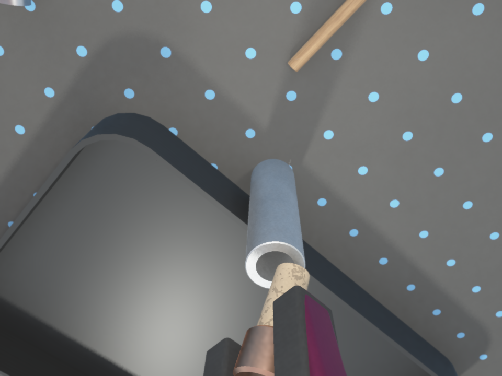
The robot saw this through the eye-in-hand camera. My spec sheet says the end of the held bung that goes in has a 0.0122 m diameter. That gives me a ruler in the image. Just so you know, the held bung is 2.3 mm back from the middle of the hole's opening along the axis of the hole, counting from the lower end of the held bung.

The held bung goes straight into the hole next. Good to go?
Not yet. Tilt the held bung's back end 17° to the right and 14° nearer to the camera, pivoting on its tip. Move the held bung 5.8 mm to the left and 1.4 mm nearer to the camera. Then push it straight in.
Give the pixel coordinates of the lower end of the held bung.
(292, 273)
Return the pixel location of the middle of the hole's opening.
(275, 266)
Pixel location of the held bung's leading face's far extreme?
(294, 283)
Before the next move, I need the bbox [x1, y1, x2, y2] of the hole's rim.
[255, 251, 294, 281]
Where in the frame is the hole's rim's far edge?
(276, 281)
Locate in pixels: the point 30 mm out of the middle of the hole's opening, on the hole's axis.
(277, 336)
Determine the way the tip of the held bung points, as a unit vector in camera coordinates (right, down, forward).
[0.30, -0.67, 0.68]
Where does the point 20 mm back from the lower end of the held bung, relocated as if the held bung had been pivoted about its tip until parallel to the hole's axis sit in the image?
(296, 318)
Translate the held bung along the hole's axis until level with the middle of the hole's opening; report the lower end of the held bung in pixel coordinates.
(292, 269)
